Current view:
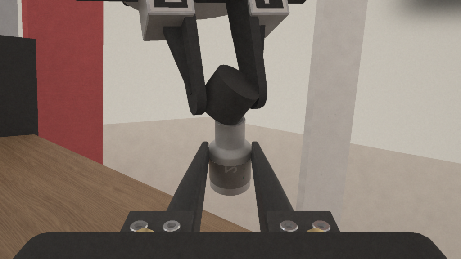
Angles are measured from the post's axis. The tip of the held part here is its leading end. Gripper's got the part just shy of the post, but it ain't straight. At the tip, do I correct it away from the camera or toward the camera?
Toward
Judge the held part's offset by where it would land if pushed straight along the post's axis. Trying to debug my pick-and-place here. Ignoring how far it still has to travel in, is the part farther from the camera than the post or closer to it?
Closer
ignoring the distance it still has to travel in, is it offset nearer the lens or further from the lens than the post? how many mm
nearer the lens, 3.9 mm
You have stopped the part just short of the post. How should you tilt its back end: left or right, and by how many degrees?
Left, 34°
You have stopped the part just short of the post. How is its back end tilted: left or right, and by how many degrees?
Right, 34°
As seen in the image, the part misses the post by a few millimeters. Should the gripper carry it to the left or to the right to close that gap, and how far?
To the right, 4.8 mm
